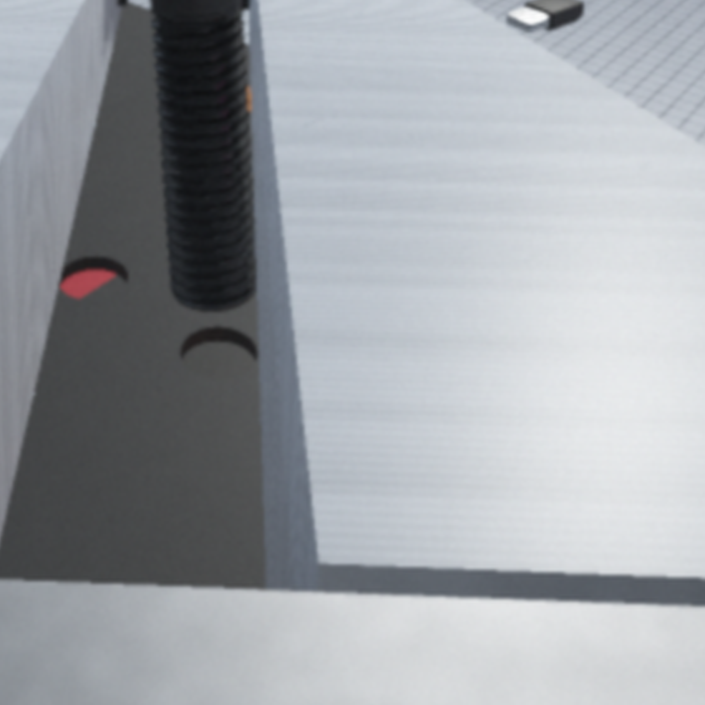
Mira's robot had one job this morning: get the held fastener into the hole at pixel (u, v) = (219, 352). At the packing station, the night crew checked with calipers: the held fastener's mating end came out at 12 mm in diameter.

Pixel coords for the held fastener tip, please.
(214, 288)
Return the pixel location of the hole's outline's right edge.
(257, 353)
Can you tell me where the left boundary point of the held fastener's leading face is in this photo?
(171, 290)
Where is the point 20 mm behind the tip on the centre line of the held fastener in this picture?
(205, 150)
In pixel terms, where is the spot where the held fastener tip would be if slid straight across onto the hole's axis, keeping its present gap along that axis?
(223, 192)
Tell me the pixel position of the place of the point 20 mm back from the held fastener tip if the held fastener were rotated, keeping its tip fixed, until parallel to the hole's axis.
(217, 155)
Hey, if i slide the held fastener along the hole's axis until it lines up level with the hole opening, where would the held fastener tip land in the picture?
(210, 465)
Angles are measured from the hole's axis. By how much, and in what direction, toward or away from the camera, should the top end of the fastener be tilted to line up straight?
4° toward the camera
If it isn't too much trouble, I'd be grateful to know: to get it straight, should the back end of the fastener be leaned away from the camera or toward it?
Toward
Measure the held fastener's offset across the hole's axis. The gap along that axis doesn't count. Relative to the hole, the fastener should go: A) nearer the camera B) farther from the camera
B
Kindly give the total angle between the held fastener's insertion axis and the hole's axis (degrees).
6
